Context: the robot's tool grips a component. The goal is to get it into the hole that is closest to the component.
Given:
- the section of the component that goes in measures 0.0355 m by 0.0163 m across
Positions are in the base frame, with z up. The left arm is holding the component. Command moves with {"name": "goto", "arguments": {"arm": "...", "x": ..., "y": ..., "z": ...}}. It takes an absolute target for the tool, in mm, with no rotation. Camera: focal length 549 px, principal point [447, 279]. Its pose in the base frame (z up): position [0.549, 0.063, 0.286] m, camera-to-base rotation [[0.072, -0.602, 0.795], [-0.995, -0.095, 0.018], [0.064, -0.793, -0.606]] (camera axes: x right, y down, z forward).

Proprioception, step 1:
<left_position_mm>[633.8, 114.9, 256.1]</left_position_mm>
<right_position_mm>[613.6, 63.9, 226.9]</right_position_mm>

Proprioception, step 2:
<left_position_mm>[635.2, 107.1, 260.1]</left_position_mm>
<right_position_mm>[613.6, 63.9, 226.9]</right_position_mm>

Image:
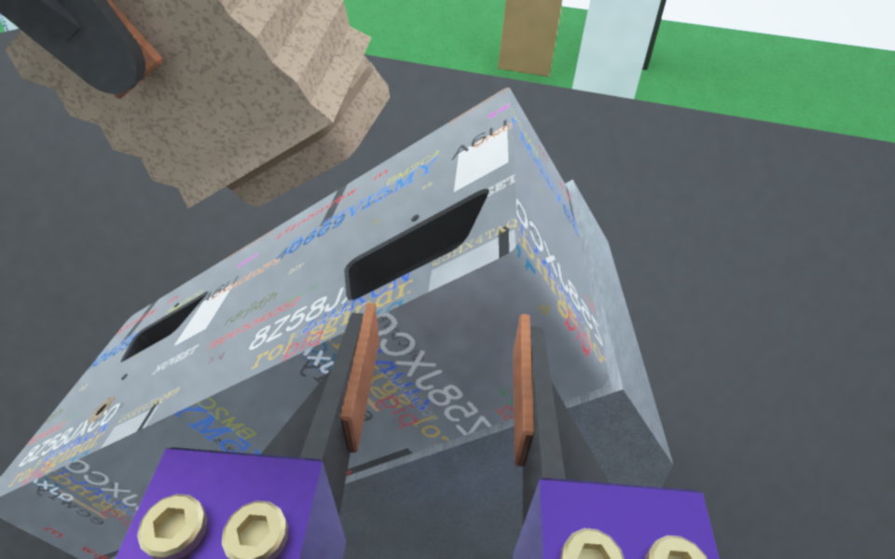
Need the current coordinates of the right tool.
[613.6, 63.9, 226.9]
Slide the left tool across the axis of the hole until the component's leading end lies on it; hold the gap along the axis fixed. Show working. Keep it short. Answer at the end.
Now at [635.2, 107.1, 260.1]
Move by [-0.3, -3.0, 2.2]
x: 635.2 - 0.3 = 634.9
y: 107.1 - 3.0 = 104.1
z: 260.1 + 2.2 = 262.3
Answer: {"name": "goto", "arguments": {"arm": "left", "x": 634.9, "y": 104.1, "z": 262.3}}
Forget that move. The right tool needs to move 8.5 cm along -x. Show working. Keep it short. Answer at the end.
Now at [613.6, 63.9, 226.9]
Move by [-85.0, 0.0, 0.0]
x: 613.6 - 85.0 = 528.6
y: 63.9 + 0.0 = 63.9
z: 226.9 + 0.0 = 226.9
Answer: {"name": "goto", "arguments": {"arm": "right", "x": 528.6, "y": 63.9, "z": 226.9}}
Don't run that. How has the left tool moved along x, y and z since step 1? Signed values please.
[1.4, -7.8, 4.0]
